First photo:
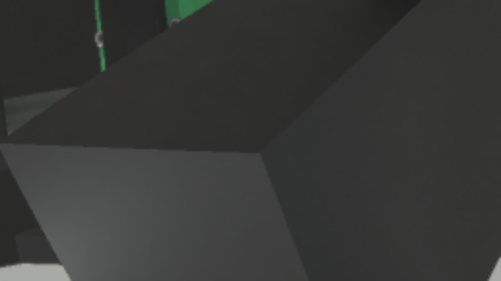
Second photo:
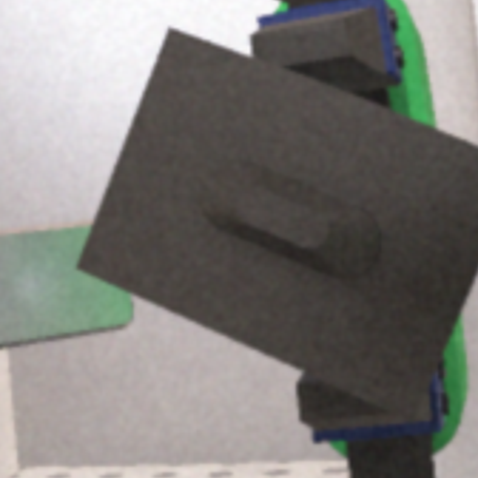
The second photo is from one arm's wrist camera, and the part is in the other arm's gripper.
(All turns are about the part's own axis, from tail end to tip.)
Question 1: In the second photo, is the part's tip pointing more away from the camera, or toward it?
Toward
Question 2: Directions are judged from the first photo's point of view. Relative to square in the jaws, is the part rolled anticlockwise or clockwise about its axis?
Anticlockwise
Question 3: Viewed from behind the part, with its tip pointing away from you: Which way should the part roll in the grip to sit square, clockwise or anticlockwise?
Clockwise
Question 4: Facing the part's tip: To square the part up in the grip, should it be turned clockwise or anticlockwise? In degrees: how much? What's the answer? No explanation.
30.1° anticlockwise
